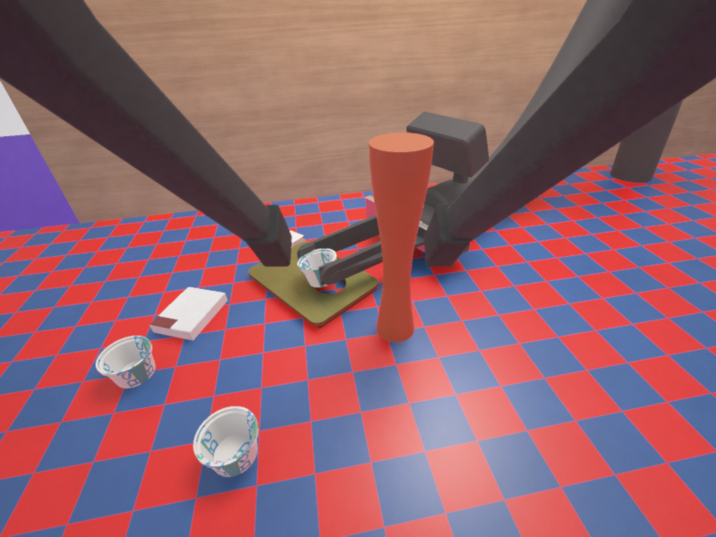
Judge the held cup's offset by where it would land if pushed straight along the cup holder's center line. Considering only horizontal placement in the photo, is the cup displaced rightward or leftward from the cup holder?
It's displaced leftward.

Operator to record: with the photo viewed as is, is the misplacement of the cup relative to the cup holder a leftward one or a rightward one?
Leftward

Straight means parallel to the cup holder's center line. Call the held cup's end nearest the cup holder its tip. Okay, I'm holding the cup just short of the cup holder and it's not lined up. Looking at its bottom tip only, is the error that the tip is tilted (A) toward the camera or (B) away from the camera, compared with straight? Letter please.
A

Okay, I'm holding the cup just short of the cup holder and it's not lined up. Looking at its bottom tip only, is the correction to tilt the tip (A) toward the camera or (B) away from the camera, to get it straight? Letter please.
B

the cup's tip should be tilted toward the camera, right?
no

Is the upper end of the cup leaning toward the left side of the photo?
Yes

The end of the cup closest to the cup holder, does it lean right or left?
It leans right.
